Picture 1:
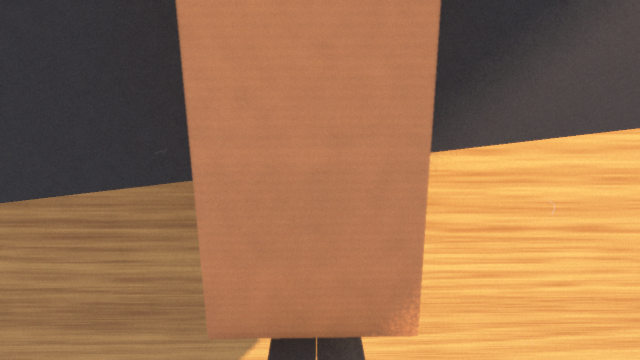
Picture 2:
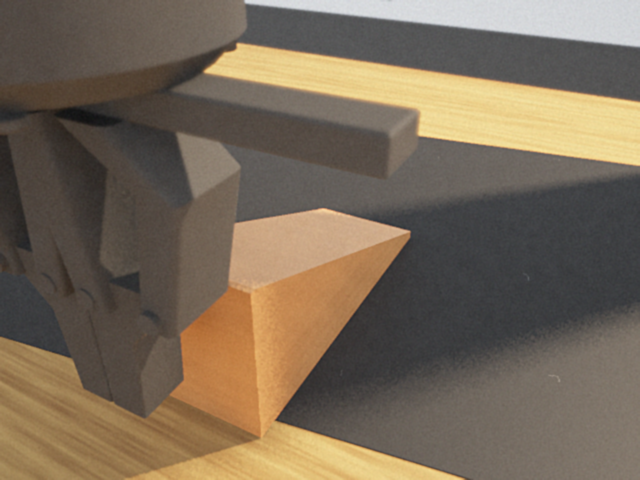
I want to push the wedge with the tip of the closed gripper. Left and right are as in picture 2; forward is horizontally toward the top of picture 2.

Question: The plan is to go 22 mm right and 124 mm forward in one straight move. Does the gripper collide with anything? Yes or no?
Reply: Yes
